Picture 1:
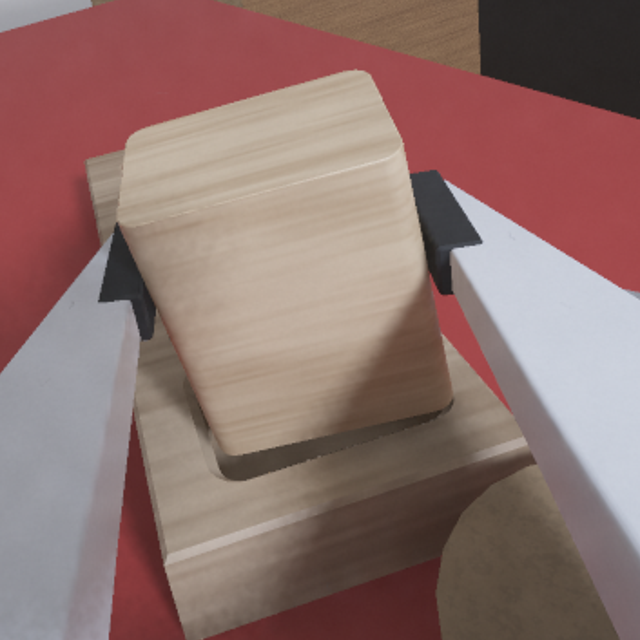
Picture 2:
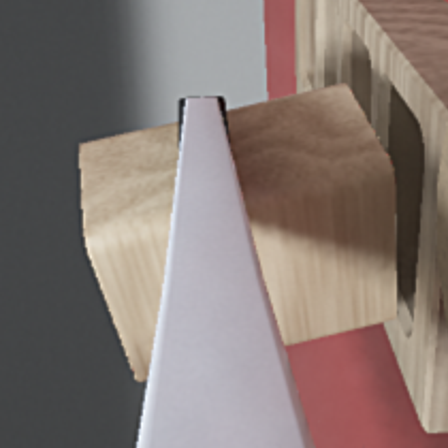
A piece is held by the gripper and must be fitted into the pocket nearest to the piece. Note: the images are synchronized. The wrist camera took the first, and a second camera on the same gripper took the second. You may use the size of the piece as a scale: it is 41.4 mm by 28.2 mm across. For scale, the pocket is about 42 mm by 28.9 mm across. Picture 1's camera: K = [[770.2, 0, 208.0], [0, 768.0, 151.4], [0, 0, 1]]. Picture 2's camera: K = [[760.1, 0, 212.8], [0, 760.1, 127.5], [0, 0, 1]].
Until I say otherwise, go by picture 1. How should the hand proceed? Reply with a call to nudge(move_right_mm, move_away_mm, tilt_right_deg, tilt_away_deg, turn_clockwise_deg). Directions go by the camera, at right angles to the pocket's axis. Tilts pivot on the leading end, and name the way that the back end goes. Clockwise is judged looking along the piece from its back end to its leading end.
nudge(-2.8, 2.2, 6, 7, -13)

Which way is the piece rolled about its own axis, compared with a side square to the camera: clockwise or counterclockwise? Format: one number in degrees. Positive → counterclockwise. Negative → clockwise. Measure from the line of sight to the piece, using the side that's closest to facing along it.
-5
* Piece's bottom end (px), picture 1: [323, 370]
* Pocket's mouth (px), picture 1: [310, 388]
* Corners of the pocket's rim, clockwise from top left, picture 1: [189, 373], [381, 315], [450, 405], [222, 478]
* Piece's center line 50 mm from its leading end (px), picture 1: [252, 148]
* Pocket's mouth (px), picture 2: [394, 202]
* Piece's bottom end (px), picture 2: [370, 202]
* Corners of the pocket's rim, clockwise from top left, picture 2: [381, 77], [422, 137], [408, 336], [373, 251]
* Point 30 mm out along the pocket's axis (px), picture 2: [242, 212]
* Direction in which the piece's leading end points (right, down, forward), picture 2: [0.97, -0.23, 0.04]
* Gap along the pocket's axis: 5.5 mm
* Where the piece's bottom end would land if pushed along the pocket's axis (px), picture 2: [398, 200]
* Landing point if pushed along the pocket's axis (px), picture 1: [327, 394]

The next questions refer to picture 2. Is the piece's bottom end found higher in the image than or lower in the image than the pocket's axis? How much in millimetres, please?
Higher, 0.5 mm

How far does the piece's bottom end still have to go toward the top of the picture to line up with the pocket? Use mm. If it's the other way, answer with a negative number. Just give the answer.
-0.5
